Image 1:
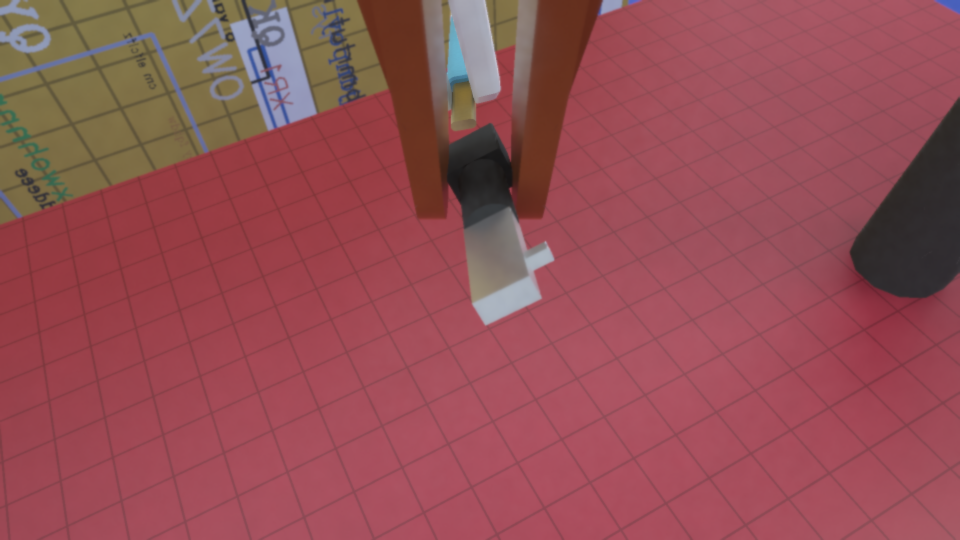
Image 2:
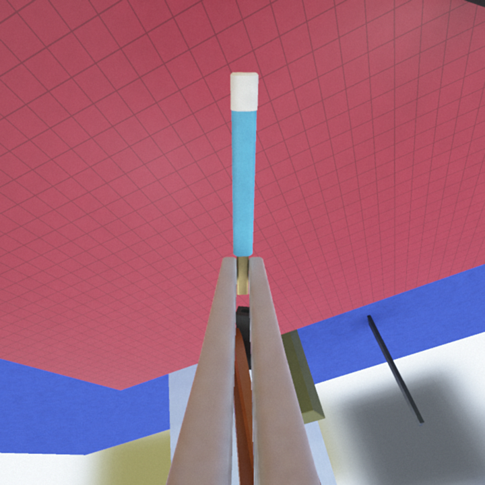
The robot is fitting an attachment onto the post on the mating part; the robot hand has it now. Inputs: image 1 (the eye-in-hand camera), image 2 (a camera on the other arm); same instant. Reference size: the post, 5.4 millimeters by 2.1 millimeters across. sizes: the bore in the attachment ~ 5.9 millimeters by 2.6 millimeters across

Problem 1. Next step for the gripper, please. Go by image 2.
Swing the attachment's back end 5 degrees to the left and 7 degrees further from the camera, pivoting on its leading end. Turn it 17 degrees clockwise, as seen from its back end. Move the attachment 2.3 mm to the left and 0.7 mm nearer to the camera. Then push it straight on.
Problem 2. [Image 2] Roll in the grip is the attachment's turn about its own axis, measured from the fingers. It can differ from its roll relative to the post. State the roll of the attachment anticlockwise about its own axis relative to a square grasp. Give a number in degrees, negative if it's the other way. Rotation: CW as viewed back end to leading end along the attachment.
27
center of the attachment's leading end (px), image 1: (475, 151)
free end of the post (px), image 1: (463, 124)
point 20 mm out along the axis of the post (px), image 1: (463, 168)
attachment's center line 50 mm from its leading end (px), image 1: (500, 267)
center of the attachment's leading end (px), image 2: (246, 311)
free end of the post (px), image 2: (242, 293)
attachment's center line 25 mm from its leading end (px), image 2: (250, 348)
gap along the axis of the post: 12.5 mm
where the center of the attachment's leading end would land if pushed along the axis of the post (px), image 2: (247, 292)
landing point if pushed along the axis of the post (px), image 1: (474, 125)
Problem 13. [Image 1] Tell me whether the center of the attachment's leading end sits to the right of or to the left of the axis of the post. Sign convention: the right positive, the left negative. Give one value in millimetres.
2.4
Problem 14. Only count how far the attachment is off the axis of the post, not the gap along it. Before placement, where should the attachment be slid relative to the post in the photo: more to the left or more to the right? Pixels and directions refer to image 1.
It should be slid more to the left.
